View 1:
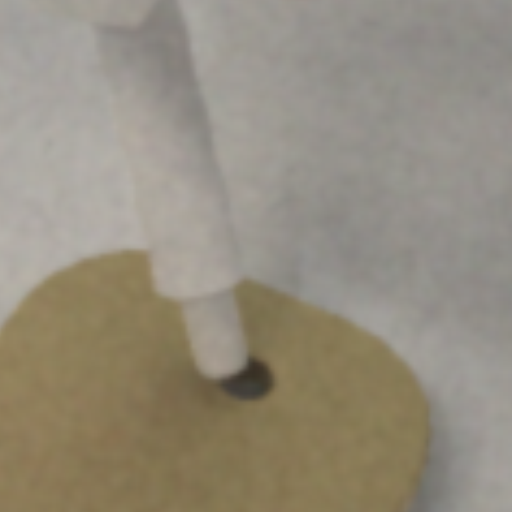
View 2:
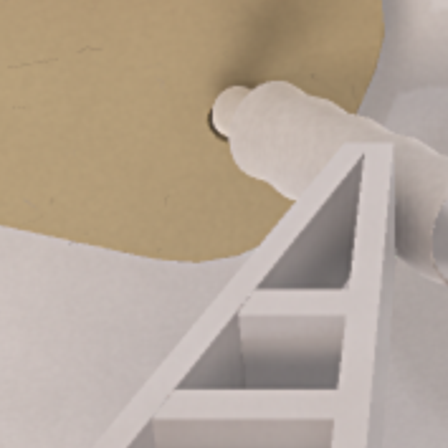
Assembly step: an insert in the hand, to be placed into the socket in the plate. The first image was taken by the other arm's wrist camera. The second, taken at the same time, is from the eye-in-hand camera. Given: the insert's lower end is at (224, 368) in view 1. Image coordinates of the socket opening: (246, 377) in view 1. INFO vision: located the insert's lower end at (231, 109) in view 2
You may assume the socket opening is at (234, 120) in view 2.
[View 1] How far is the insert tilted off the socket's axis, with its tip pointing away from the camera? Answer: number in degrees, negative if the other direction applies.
-26

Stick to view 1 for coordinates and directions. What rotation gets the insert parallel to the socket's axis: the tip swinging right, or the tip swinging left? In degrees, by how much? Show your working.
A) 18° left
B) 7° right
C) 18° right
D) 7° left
Tip at (224, 368)
30 mm back along its center line: (150, 75)
If it were straight, that would be at (245, 146)
The difference has a component of 104.5 px left
At about 11.04 px/mm, that's 104.5 / 11.04 = 9.5 mm
Its tail end leans asin(9.5 / 30) = 18° that way, so its tip points right
=> A

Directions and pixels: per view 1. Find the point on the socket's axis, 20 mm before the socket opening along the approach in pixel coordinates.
(261, 234)

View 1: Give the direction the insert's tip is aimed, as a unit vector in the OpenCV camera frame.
[0.24, 0.95, 0.20]

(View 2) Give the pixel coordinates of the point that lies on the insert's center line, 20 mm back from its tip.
(321, 155)

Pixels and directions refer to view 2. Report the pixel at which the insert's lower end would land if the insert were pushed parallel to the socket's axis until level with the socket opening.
(231, 102)

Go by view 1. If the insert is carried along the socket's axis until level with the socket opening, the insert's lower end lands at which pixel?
(223, 376)
